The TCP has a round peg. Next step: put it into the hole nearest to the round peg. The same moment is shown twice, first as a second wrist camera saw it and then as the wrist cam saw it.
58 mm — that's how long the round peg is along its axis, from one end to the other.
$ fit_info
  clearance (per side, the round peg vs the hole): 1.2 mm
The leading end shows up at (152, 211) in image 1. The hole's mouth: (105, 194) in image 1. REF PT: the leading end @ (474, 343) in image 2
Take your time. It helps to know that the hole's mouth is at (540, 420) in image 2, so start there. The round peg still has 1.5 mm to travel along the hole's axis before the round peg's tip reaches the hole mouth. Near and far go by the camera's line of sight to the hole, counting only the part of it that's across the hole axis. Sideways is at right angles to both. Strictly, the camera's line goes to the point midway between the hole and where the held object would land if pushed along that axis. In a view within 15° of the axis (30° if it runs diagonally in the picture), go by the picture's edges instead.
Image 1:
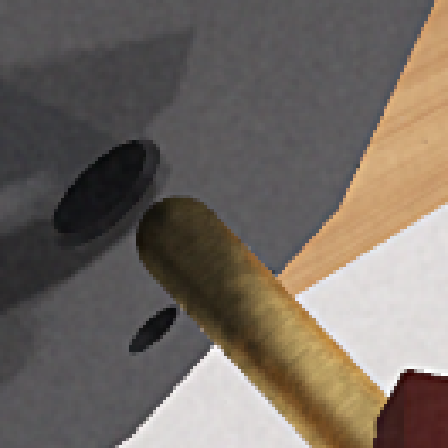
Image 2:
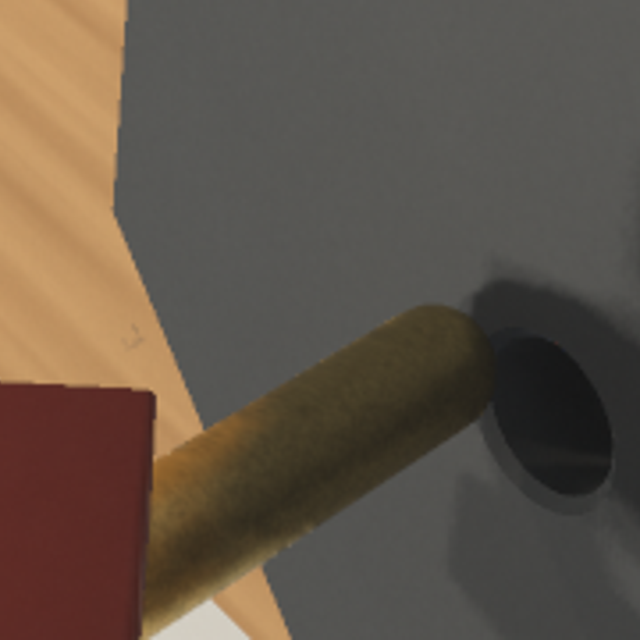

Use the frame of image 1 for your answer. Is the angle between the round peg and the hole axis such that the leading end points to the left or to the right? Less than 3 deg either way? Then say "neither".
neither
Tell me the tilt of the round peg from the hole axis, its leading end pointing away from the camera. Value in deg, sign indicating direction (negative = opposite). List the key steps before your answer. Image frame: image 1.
If it were straight, the round peg would be seen about 68° from end-on
It's seen about 65° from end-on
Its back end leans 68 - 65 = 3° nearer to the camera, so its leading end points further from the camera
Answer: 3
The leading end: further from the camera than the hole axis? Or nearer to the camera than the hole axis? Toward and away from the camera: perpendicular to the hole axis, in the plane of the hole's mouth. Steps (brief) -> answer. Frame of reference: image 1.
Image 1: leading end at (152, 211), hole at (105, 194)
Image 2: leading end at (474, 343), hole at (540, 420)
Let g be the gap along the axis, d the offset away from image 1's camera, and s the offset to the right in image 1
s ≈ 1.8 mm
In image 1 it looks 3.5 mm out along the axis: 0.91 g + 0.4 d = 3.5
In image 2 it looks -5.6 mm across the axis (down is positive): -0.95 d - 0.3 s = -5.6
Solving: g = 1.5 mm, d = 5.3 mm
Answer: Further
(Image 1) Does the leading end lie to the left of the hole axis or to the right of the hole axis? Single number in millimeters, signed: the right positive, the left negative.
1.8
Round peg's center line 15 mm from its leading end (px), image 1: (271, 339)
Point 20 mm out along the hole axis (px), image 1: (276, 374)
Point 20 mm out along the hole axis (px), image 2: (292, 564)
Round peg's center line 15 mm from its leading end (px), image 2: (295, 457)
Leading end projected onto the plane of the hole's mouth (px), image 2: (492, 334)
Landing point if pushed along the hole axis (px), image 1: (140, 198)
